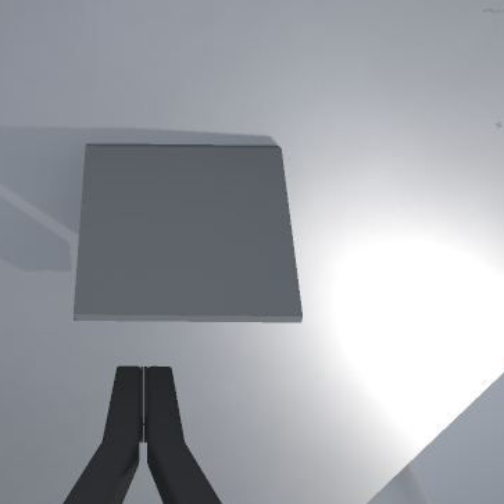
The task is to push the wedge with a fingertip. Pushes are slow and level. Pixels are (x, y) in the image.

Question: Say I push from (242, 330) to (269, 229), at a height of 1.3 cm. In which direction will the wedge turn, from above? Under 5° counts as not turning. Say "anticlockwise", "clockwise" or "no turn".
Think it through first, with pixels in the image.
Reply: In the image, it goes mostly up.
The center of mass is at (182, 231).
The push's line passes right of the center of mass.
Pushing up, right of the center of mass, turns it counterclockwise.
Answer: anticlockwise
